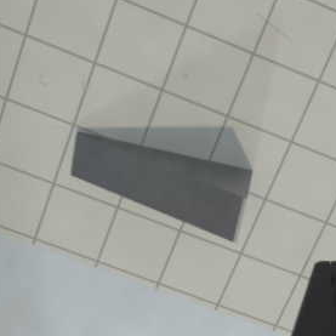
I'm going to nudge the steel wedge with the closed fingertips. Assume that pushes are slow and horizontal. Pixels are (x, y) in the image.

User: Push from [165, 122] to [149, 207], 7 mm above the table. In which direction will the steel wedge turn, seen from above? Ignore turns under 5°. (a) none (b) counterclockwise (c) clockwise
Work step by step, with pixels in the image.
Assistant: In the image, it goes mostly down.
The center of mass is at [182, 186]. Projected to the push's height, it's at [184, 182].
The push's line passes left of the center of mass.
Pushing down, left of the center of mass, turns it counterclockwise.
Answer: b
